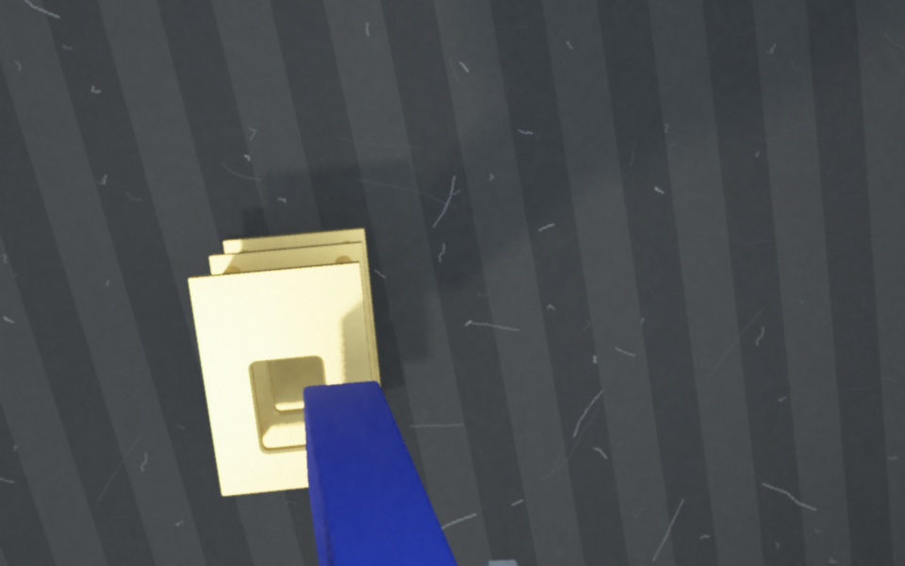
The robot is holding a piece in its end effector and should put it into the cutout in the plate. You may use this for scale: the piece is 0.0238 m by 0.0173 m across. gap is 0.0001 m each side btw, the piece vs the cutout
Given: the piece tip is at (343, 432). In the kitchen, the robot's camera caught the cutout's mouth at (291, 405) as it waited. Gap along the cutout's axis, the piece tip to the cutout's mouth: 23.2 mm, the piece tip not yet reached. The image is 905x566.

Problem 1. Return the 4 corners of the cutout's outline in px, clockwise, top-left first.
(250, 363), (320, 357), (331, 445), (262, 452)
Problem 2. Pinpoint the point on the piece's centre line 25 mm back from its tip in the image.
(355, 479)
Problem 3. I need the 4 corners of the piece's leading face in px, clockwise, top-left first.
(302, 386), (379, 380), (382, 477), (307, 485)
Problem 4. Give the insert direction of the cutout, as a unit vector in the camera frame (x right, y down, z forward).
[-0.07, -0.24, 0.97]
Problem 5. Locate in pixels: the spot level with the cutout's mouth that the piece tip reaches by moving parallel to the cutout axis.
(347, 395)
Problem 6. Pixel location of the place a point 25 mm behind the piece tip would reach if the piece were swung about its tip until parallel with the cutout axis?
(337, 483)
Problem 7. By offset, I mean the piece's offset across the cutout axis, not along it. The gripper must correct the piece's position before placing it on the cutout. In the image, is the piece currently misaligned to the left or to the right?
To the right
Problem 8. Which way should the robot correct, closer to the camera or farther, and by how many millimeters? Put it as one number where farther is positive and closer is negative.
+5 mm
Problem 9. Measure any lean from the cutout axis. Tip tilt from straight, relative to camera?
3° away from the camera.
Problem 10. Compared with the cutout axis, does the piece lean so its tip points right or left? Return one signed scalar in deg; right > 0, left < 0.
-8
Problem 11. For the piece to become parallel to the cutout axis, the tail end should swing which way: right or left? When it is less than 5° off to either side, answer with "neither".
Left
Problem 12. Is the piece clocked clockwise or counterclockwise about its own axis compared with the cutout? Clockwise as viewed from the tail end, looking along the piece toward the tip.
Clockwise
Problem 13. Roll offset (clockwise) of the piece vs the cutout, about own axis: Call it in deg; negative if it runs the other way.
4
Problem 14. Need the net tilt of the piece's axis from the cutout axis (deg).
9
